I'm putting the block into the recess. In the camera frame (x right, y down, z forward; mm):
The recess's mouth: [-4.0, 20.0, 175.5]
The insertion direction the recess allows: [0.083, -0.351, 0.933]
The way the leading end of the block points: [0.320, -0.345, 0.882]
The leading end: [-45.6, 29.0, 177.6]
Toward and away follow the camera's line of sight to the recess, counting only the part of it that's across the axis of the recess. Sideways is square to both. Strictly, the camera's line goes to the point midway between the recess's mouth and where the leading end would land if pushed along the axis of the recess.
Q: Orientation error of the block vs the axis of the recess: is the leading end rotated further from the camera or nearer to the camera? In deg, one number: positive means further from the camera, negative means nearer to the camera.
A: -6
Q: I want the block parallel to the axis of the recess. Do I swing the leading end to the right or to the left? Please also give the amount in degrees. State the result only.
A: Left, 12°
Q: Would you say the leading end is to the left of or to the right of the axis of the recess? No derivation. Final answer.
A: Left
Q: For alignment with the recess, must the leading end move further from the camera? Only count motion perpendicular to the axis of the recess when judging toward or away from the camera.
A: No
